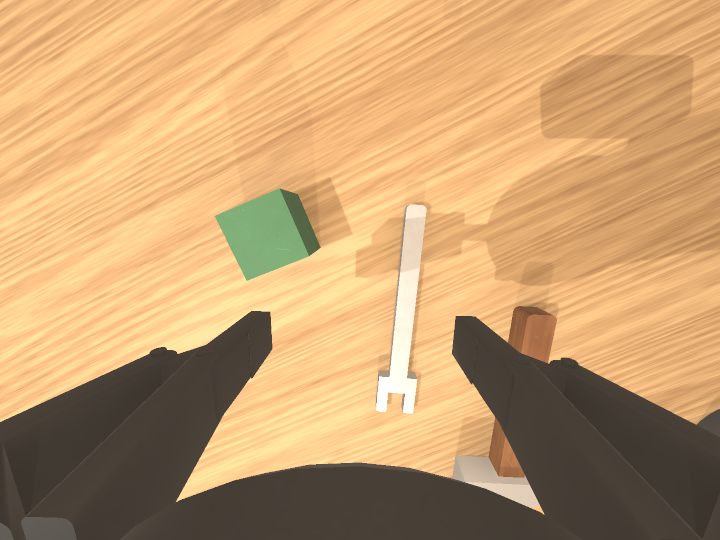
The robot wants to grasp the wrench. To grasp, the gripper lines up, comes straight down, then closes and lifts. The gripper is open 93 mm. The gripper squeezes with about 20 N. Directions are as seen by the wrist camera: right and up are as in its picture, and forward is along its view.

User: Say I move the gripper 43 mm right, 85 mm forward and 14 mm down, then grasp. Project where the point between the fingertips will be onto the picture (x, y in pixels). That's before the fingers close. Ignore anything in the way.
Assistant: (412, 324)

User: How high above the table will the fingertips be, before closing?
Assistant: 5 mm

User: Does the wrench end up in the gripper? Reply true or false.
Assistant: true

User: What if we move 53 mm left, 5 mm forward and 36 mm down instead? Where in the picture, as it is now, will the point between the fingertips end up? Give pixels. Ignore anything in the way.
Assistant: (261, 398)

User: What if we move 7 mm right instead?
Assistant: (375, 332)

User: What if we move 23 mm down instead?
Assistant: (362, 377)

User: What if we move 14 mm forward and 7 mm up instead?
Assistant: (361, 315)

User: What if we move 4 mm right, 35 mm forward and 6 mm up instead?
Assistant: (367, 310)

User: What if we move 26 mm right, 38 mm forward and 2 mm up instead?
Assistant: (401, 315)

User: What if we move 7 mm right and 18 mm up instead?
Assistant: (375, 297)

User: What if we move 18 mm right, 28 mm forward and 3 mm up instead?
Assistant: (391, 316)
